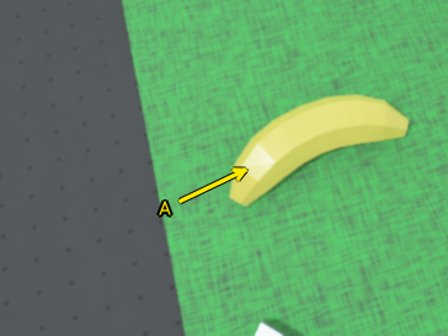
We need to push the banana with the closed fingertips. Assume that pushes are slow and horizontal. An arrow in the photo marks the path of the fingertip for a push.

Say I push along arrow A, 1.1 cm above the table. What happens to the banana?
It slides along with almost no turn.
